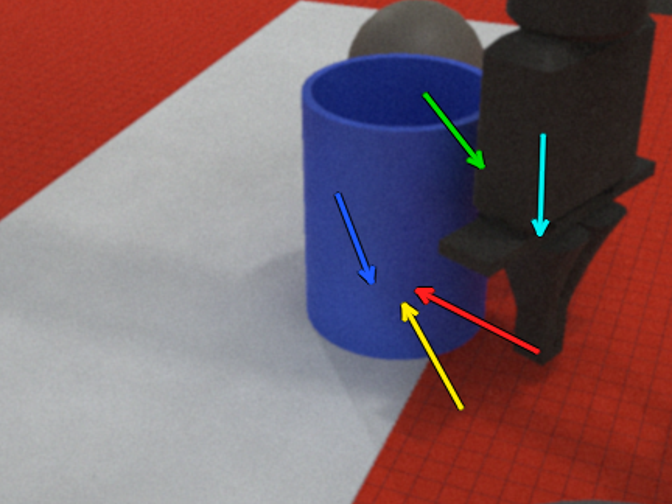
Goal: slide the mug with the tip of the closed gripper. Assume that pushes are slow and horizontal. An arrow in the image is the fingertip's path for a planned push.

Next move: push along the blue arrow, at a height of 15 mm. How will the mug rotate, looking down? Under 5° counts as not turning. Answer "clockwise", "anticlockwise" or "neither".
anticlockwise
